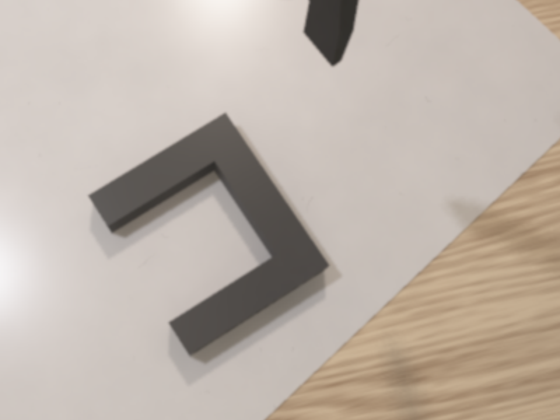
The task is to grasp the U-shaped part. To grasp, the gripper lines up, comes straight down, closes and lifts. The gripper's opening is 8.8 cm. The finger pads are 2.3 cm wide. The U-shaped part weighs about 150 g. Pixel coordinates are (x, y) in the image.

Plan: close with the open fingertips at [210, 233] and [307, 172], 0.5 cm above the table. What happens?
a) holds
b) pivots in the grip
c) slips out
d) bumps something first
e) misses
a
